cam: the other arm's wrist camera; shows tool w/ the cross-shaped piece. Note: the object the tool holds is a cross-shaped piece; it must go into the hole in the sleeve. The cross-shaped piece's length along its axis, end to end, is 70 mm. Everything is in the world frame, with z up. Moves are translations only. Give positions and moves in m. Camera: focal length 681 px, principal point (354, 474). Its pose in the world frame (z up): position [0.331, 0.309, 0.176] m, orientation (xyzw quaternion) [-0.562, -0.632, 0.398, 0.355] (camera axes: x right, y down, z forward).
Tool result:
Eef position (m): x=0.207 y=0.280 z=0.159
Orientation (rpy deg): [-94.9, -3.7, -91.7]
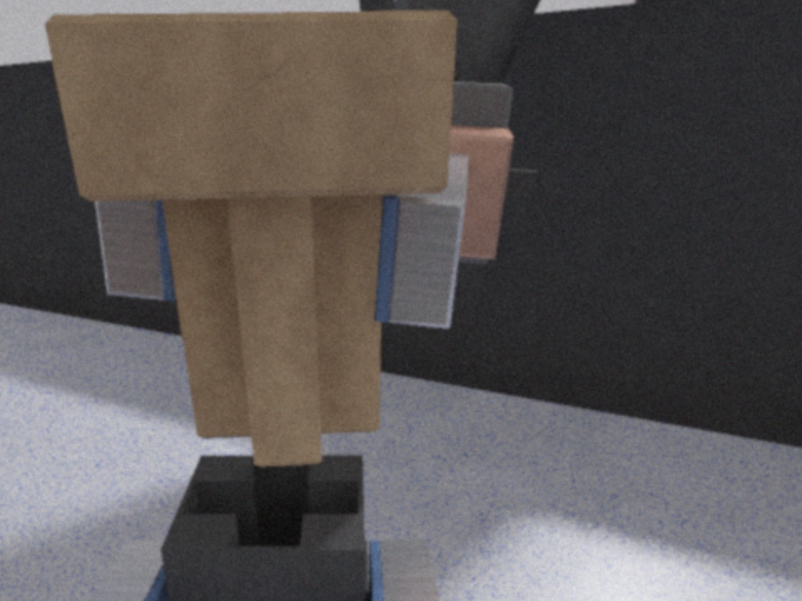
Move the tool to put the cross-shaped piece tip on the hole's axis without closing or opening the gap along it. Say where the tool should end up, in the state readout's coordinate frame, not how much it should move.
x=0.204 y=0.275 z=0.159

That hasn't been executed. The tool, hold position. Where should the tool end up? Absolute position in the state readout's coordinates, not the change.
x=0.207 y=0.280 z=0.159

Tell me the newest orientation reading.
[-94.9, -3.7, -91.7]
